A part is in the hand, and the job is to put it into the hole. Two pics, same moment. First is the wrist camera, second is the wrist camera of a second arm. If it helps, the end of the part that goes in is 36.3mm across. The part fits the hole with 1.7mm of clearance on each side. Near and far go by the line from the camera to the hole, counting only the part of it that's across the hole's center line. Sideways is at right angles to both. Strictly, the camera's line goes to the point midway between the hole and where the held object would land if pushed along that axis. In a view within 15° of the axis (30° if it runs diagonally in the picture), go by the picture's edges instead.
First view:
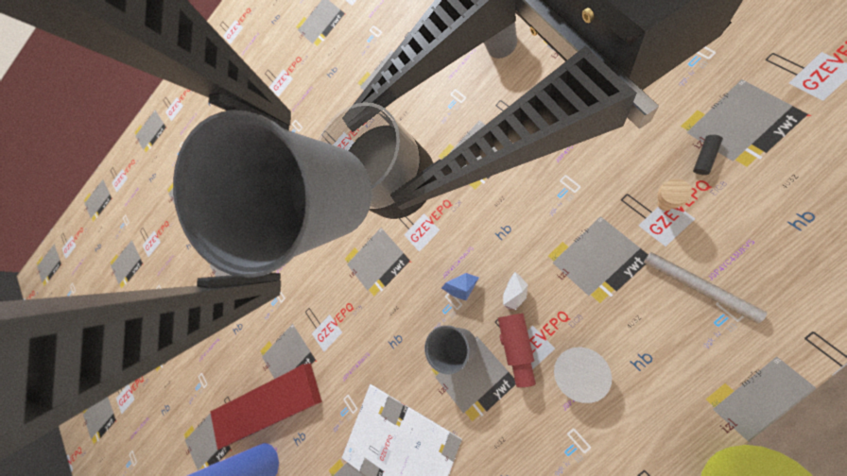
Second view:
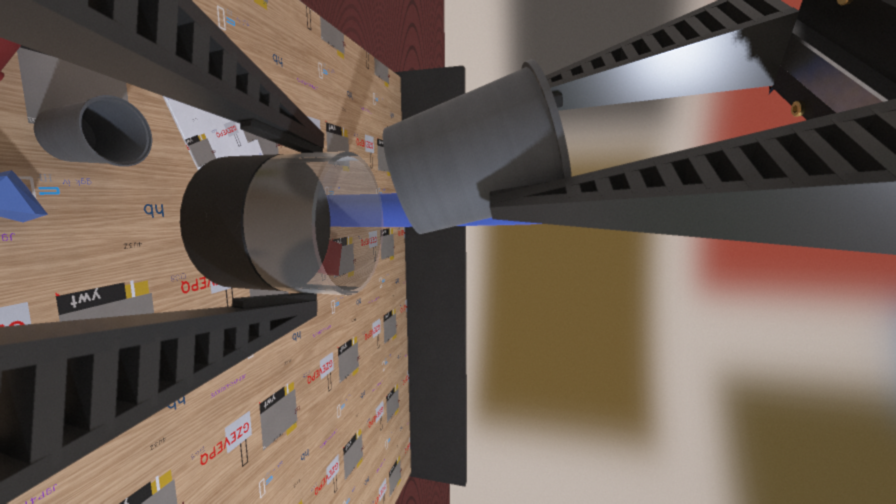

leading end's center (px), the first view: [329, 192]
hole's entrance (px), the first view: [355, 148]
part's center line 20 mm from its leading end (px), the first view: [299, 193]
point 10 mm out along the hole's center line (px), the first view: [341, 138]
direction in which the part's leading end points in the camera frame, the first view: [0.28, -0.14, 0.95]
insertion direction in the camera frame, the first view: [0.38, 0.18, 0.91]
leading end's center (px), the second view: [404, 181]
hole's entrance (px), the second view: [353, 224]
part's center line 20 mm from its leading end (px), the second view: [462, 163]
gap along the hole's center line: 9.6 mm
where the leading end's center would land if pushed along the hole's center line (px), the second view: [378, 182]
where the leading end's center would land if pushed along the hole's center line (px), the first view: [343, 199]
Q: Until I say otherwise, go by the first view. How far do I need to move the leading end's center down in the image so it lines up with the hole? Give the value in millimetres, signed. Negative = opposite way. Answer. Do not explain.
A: -20.7
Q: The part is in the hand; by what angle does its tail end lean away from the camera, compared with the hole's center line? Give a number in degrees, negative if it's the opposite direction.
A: -15
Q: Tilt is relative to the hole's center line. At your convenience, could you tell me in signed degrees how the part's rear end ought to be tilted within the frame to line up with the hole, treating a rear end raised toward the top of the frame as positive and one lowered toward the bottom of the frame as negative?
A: +13°
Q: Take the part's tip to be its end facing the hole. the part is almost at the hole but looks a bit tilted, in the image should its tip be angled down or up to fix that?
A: its tip should be angled down.
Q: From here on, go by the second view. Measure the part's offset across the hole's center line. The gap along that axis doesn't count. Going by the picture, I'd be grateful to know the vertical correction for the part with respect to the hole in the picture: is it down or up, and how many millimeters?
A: Down, 13.3 mm
